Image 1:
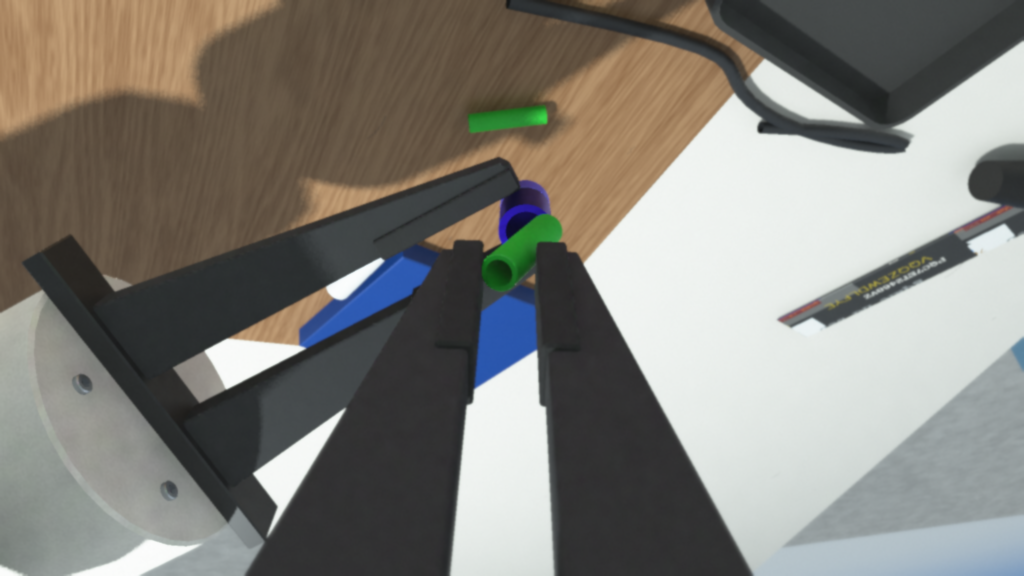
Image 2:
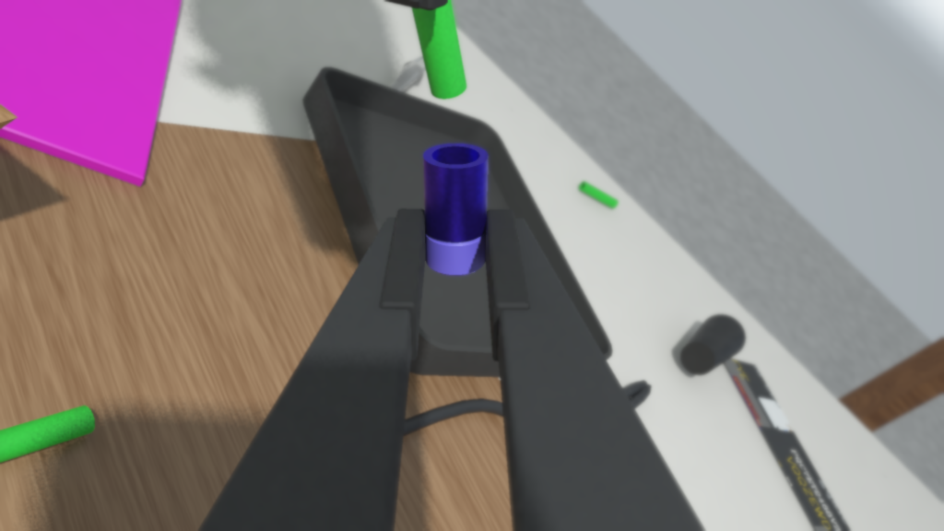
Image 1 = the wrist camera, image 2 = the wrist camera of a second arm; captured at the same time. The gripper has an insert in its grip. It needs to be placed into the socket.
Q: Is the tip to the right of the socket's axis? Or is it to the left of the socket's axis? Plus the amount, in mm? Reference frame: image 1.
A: Right, 4.5 mm

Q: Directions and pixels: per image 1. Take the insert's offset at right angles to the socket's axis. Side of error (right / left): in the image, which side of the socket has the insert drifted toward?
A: Right

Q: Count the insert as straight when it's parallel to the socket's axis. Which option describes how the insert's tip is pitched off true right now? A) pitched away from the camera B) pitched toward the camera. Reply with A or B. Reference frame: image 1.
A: A

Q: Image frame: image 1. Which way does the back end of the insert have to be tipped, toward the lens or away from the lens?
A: Away from the lens

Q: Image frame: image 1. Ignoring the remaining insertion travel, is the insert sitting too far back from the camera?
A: No.

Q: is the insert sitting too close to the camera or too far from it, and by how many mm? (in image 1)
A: too close to the camera, 3.4 mm

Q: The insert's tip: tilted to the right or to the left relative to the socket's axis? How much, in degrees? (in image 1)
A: Right, 18°

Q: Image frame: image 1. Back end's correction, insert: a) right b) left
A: a
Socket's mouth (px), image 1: x=525, y=231
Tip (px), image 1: x=546, y=230
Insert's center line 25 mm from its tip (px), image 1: x=507, y=265
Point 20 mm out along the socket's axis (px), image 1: x=526, y=260
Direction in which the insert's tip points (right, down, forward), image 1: [0.33, -0.33, 0.89]
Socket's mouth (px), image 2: x=455, y=155
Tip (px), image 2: x=448, y=88
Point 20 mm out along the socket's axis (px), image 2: x=456, y=49
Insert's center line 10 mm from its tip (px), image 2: x=439, y=41
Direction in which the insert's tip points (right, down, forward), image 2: [0.16, 0.67, 0.73]
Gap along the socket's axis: 11.3 mm
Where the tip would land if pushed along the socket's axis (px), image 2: x=448, y=144
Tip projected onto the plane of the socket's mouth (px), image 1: x=544, y=215
